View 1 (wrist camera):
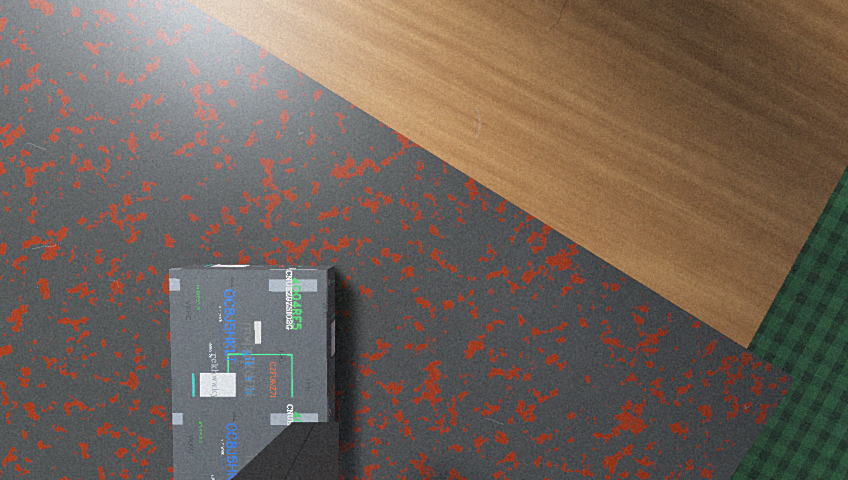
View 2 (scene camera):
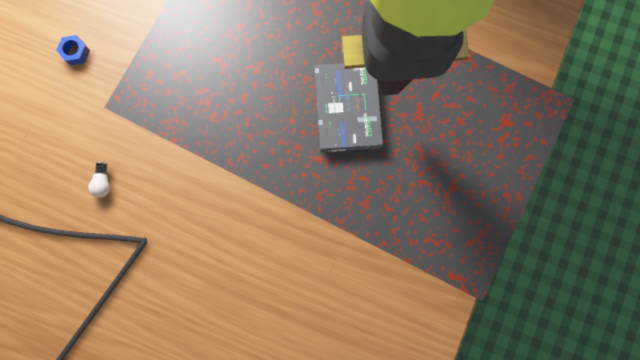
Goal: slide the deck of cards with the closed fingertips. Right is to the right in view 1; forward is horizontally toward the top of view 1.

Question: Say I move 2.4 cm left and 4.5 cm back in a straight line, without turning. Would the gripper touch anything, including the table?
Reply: No
